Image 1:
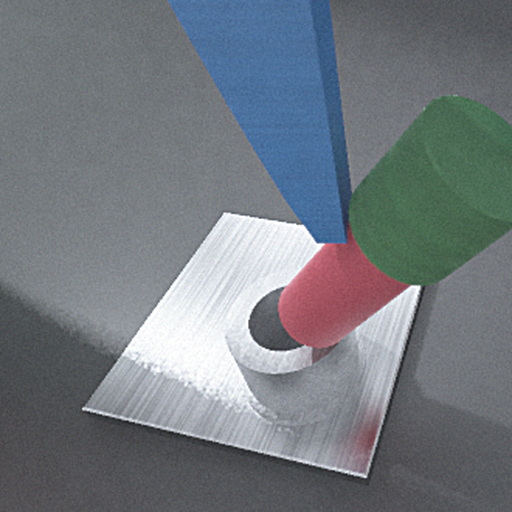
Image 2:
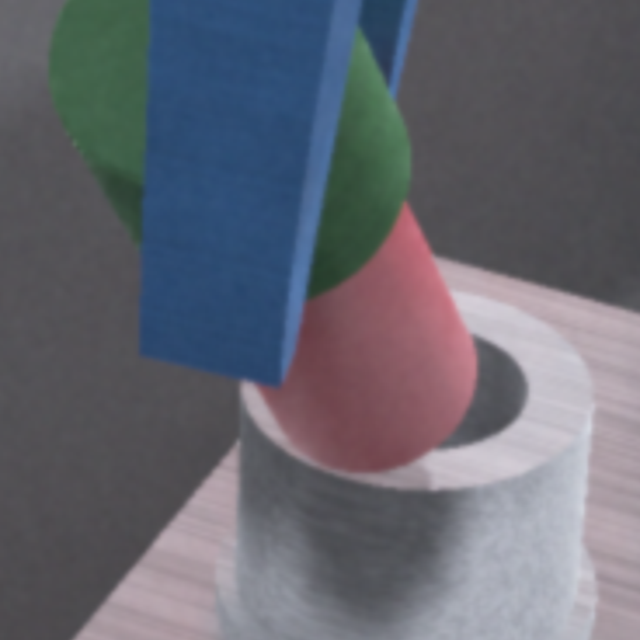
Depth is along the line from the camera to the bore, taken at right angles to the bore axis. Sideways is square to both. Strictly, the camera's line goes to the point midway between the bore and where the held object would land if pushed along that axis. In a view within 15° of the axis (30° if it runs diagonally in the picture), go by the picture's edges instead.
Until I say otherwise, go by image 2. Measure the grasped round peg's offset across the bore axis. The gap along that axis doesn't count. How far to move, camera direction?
9.0 mm away from the camera.
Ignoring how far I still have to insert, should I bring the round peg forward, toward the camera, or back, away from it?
I should bring it back.
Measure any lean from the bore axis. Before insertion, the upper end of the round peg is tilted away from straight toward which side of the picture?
Left
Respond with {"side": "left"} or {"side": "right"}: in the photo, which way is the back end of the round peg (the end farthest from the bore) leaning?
{"side": "left"}
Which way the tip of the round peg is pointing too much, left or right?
It points too much to the right.
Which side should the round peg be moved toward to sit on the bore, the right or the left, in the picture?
right
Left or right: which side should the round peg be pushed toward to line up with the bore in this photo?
right
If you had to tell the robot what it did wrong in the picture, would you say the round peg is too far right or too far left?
I'd say it's too far left.
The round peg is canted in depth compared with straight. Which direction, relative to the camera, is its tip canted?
Away from the camera
